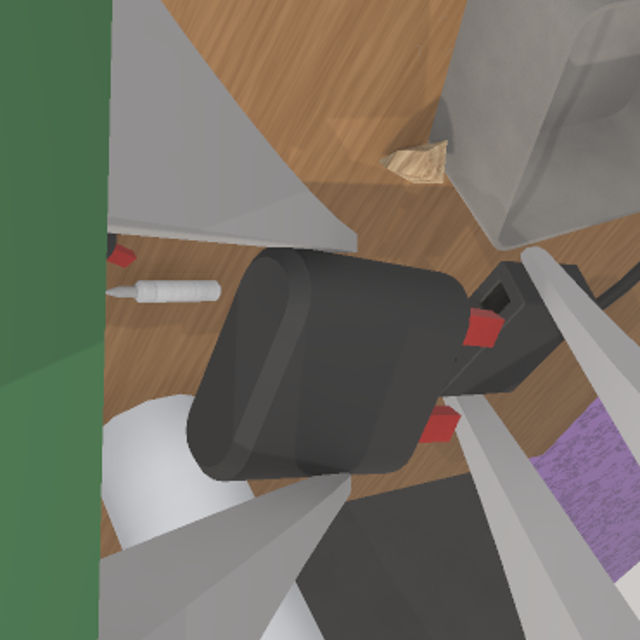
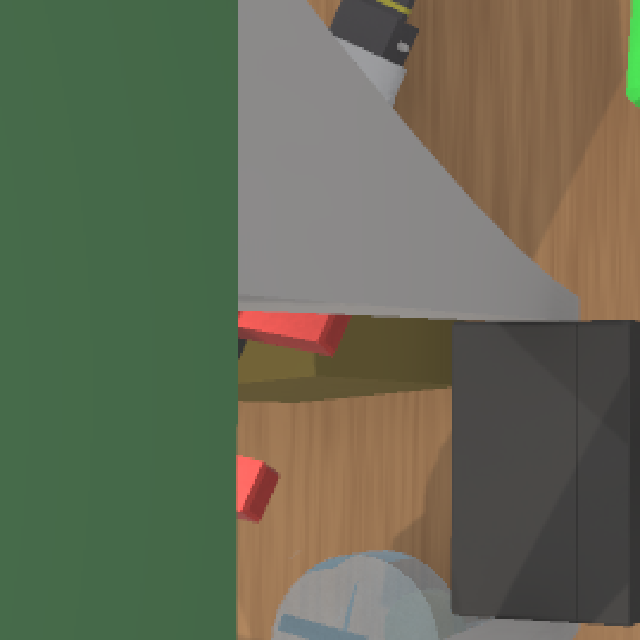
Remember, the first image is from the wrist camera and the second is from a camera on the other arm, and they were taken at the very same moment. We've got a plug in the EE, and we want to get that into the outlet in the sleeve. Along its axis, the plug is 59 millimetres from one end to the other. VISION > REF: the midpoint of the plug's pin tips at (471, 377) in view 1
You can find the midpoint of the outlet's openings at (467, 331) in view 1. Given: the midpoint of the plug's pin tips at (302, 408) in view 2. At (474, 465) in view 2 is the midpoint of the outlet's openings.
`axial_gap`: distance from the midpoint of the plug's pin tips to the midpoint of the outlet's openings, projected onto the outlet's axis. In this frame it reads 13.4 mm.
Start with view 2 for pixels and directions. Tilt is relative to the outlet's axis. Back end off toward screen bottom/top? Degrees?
Toward screen top, 10°

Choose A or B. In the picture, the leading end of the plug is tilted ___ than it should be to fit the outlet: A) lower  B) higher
A

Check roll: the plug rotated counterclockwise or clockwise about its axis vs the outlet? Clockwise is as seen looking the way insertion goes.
Counterclockwise

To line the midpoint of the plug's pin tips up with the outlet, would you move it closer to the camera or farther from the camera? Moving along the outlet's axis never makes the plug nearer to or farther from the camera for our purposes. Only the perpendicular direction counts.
Farther

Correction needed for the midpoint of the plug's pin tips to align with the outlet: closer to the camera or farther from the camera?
Farther

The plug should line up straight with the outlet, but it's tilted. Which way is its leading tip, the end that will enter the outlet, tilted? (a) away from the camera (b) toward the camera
a

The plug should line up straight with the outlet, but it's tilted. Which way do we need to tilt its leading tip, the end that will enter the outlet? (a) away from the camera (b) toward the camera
b

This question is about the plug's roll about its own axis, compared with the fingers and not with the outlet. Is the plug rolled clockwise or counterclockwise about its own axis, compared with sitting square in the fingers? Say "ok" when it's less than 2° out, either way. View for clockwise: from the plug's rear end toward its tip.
Clockwise

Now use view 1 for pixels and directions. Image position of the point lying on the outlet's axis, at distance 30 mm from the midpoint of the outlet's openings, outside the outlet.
(357, 332)

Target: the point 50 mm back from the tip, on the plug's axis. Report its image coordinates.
(280, 365)

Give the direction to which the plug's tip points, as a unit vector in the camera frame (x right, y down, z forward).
[0.61, 0.10, 0.79]

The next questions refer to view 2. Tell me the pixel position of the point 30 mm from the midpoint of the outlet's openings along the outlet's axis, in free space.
(274, 459)

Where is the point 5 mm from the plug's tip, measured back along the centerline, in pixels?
(266, 400)

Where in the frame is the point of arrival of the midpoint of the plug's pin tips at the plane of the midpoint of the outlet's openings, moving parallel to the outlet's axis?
(400, 409)

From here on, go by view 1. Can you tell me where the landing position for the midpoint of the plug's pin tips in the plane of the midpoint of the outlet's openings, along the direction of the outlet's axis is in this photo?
(518, 374)
